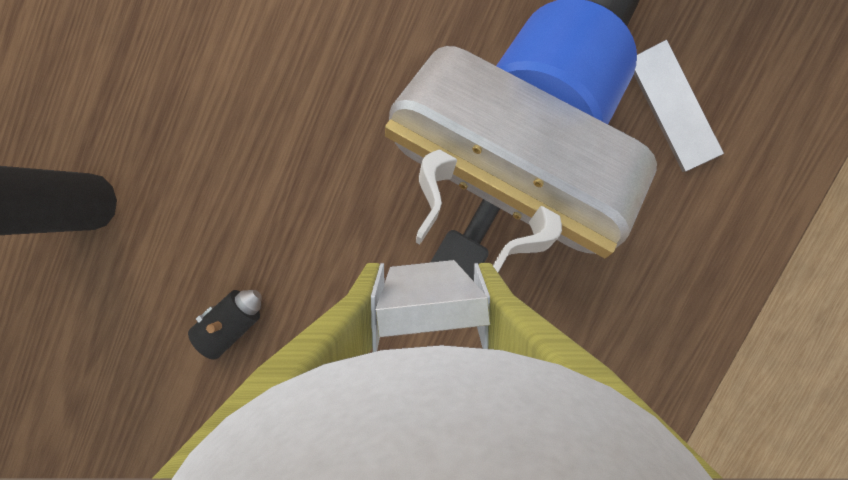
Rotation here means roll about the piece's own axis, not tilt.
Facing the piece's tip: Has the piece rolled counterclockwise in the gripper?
No
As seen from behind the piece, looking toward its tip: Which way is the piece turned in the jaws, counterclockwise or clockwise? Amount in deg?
Counterclockwise, 6°
